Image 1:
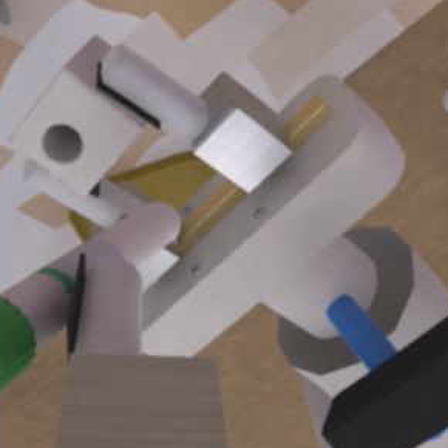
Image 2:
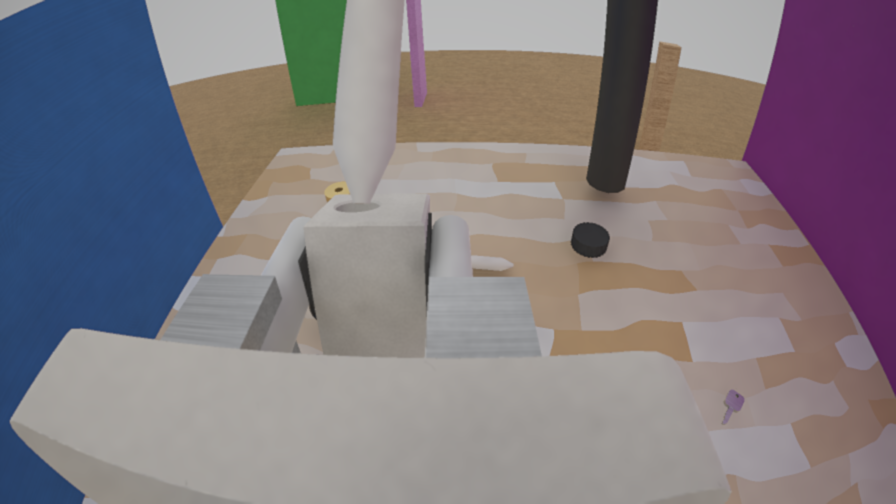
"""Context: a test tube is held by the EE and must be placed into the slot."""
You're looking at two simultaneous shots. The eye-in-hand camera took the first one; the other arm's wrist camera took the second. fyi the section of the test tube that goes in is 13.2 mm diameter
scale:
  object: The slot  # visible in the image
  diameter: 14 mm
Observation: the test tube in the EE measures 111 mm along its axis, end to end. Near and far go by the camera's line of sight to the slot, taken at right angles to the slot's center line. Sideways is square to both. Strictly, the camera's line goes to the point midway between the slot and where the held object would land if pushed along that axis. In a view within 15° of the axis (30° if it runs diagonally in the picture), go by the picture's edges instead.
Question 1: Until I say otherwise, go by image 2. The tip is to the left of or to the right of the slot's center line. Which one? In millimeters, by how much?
1.1 mm right

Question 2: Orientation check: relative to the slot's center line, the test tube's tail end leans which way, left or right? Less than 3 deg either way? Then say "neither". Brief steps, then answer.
Tip at (361, 203)
30 mm back along its center line: (369, 67)
If it were straight, that would be at (355, 56)
The difference has a component of 14.7 px right
At about 4.85 px/mm, that's 14.7 / 4.85 = 3.0 mm
Its tail end leans asin(3.0 / 30) = 6° that way, so its tip points left
Final answer: right

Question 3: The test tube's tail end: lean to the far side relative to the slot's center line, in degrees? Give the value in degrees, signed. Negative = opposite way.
18

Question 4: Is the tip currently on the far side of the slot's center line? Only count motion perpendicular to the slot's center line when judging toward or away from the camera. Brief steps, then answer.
Image 2: tip at (361, 203), slot at (357, 205)
Image 1: tip at (172, 214), slot at (61, 144)
Let g be the gap along the axis, d the offset away from image 2's camera, and s the offset to the right in image 2
s ≈ 1.1 mm
In image 2 it looks 0.3 mm out along the axis: 0.97 g + 0.26 d = 0.3
In image 1 it looks 41.8 mm across the axis (right is positive): -0.99 d - 0.15 s = 41.8
Solving: g = 11.7 mm, d = -42.4 mm
Final answer: no
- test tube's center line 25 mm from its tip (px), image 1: (144, 233)
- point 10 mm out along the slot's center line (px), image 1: (53, 155)
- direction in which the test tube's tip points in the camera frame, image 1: [0.38, -0.36, 0.85]
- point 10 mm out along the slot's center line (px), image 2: (355, 174)
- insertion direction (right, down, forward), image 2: [0.00, 0.93, 0.38]
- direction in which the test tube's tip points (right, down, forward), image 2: [-0.03, 1.00, 0.05]
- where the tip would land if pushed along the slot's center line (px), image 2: (365, 256)
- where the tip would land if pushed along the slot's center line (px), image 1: (176, 197)

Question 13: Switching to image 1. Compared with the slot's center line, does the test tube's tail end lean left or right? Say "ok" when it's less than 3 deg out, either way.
left

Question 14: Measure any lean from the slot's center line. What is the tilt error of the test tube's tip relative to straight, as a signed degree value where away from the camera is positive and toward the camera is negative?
+7°
